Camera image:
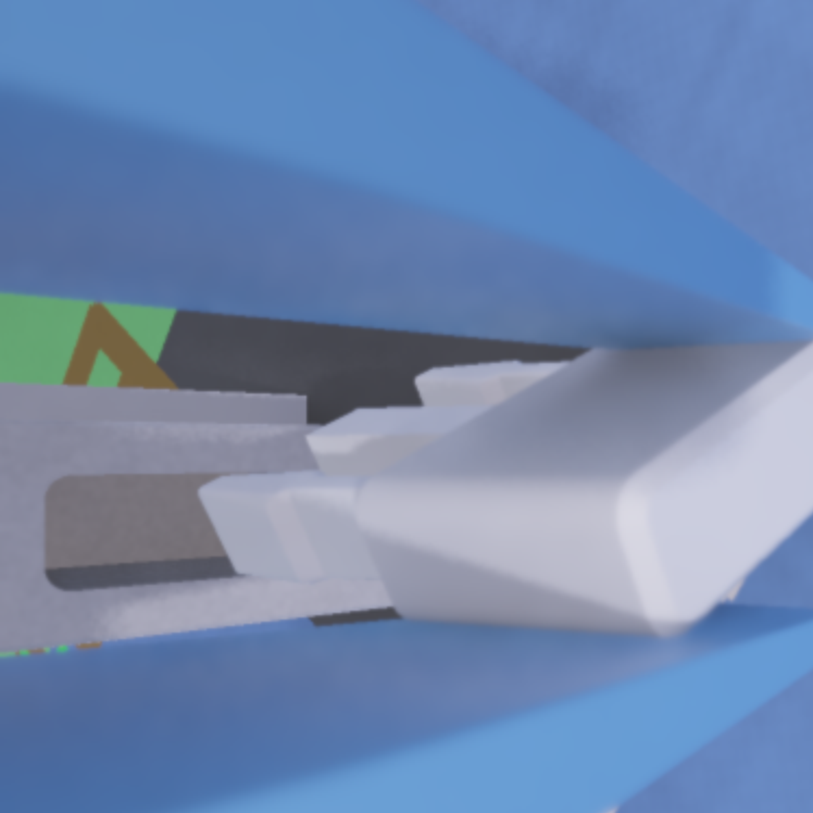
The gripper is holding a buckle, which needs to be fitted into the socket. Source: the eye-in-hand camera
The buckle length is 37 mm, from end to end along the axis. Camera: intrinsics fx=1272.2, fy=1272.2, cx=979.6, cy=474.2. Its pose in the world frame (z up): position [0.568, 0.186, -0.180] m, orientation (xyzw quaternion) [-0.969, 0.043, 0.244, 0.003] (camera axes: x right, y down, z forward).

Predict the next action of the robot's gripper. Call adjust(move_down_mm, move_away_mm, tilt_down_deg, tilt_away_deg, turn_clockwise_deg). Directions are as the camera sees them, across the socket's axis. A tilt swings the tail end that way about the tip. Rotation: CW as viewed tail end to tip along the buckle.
adjust(4.9, -0.3, 2, -3, 25)

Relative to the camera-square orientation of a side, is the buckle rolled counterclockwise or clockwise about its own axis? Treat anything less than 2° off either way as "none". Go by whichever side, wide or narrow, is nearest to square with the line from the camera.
counterclockwise

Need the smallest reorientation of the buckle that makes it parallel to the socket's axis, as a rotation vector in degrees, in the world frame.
[0, -3, -1]

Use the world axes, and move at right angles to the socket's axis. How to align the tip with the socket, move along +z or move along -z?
+z

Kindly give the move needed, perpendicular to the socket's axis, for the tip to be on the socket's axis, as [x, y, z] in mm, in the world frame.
[-0.5, -4.9, 0.7]

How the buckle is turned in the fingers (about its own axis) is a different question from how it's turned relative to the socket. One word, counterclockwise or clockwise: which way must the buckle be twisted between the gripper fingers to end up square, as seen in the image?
clockwise

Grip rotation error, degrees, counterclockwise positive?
+26°

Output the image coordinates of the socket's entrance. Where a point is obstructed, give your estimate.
[228, 525]

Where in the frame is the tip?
[345, 463]

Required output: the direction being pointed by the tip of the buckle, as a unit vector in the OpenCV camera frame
[-0.90, 0.00, 0.43]

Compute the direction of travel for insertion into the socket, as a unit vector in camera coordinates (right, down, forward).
[-0.88, -0.03, 0.47]

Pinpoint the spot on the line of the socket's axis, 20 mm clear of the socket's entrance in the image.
[408, 538]

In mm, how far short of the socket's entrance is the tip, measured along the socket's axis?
12.4 mm

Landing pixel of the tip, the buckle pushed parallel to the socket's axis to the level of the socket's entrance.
[237, 459]
